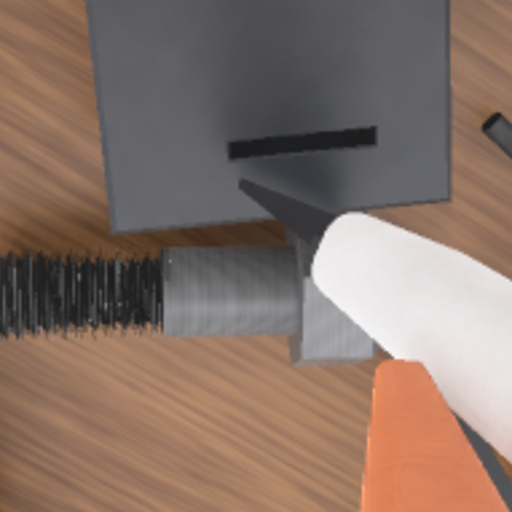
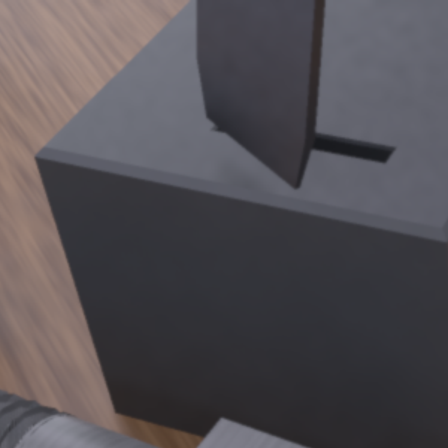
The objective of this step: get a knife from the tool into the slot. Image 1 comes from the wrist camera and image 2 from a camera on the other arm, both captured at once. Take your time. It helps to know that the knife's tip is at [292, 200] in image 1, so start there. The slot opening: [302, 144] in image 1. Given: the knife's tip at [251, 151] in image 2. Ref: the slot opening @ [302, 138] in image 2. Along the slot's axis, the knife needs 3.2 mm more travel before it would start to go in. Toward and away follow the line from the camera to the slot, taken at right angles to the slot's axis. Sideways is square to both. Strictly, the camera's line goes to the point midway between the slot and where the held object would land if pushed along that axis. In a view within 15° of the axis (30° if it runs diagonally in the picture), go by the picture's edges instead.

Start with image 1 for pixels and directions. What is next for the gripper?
Tilt the knife's rear end 9° left and 4° farther from the camera, pivoting on its tip. Twist it 29° counterclockwise, as seen from its rear end. Move the knife 5.6 mm right and 7.7 mm closer to the camera. Then slide it straight in.
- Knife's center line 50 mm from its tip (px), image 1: [379, 262]
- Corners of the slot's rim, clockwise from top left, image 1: [228, 143], [375, 128], [375, 145], [230, 160]
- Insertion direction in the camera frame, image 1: [-0.02, -0.37, 0.93]
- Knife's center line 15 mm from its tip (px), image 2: [255, 45]
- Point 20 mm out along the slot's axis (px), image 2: [284, 2]
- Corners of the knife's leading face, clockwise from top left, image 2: [206, 117], [211, 116], [299, 187], [294, 189]
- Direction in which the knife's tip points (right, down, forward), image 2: [-0.11, 0.73, 0.68]
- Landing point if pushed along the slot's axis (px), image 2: [255, 172]
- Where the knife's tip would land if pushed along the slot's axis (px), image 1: [290, 194]
